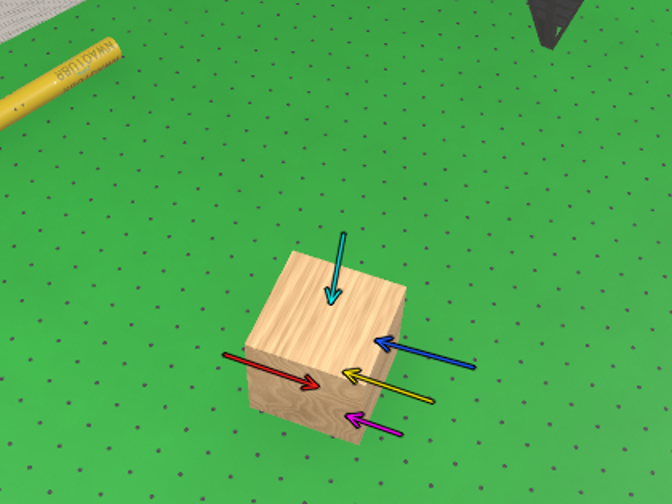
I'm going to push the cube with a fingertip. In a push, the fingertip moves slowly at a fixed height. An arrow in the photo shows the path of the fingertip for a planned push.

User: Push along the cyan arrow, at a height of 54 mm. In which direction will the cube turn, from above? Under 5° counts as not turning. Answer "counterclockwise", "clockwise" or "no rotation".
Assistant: no rotation
